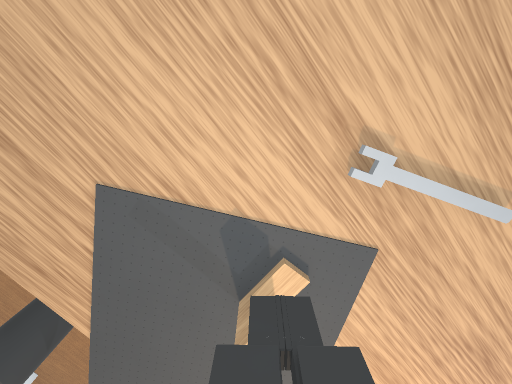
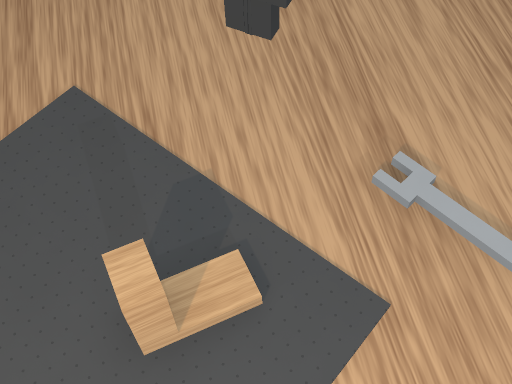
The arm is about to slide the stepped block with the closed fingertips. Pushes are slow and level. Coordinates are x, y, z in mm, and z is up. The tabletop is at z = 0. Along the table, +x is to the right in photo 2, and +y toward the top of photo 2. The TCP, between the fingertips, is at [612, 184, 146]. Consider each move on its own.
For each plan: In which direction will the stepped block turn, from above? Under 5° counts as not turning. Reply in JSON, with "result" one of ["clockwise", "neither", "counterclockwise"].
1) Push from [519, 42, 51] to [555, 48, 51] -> {"result": "counterclockwise"}
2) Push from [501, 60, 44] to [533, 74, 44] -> {"result": "clockwise"}
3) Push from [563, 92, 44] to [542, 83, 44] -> {"result": "counterclockwise"}
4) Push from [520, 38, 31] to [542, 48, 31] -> {"result": "counterclockwise"}
